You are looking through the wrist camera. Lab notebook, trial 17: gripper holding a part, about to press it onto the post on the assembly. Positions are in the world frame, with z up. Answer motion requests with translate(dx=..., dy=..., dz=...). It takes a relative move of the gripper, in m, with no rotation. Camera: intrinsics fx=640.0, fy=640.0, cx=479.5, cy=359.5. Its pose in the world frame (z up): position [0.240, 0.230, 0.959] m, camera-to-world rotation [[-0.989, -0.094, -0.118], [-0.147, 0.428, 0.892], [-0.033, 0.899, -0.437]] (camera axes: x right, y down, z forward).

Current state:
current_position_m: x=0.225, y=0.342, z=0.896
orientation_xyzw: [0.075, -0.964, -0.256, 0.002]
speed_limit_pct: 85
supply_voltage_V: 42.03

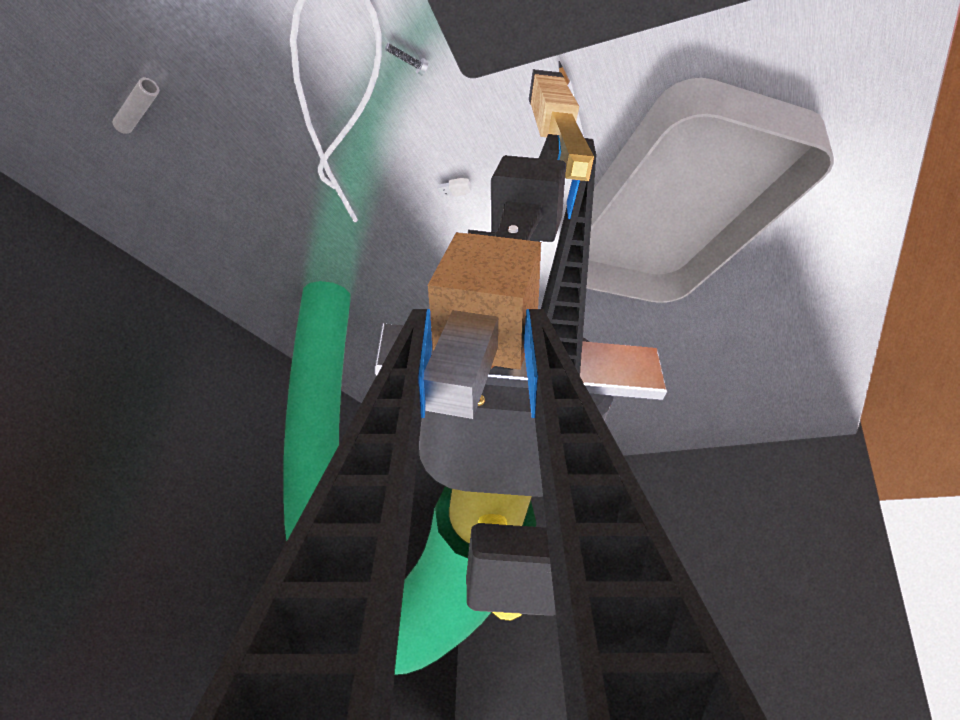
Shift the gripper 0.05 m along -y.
translate(dx=0.000, dy=-0.050, dz=0.000)
